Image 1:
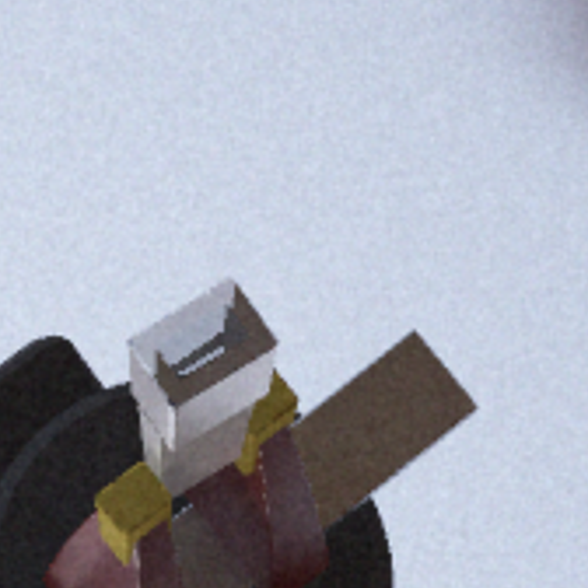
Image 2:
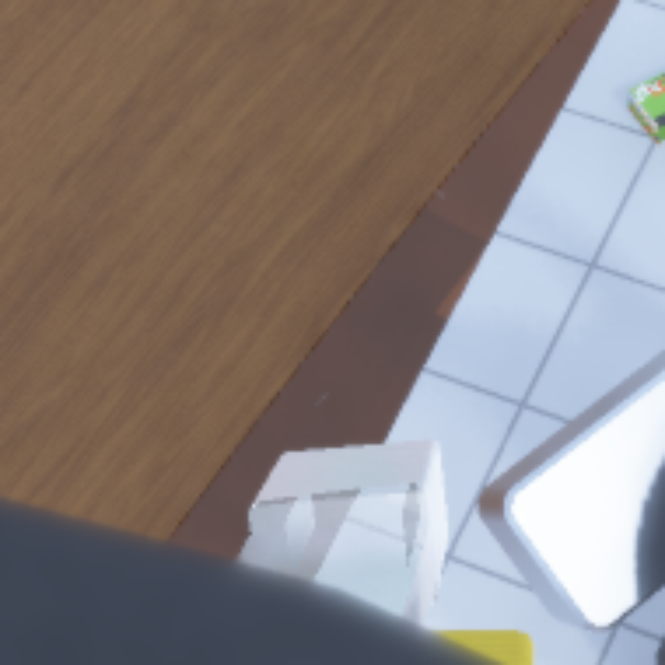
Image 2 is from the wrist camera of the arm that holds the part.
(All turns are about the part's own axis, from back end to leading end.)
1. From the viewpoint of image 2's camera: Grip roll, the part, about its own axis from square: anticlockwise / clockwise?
Anticlockwise
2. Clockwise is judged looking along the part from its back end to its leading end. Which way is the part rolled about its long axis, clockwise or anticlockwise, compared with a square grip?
Anticlockwise
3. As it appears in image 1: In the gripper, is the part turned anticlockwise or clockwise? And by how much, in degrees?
Clockwise, 5.9 deg
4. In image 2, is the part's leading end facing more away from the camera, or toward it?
Away
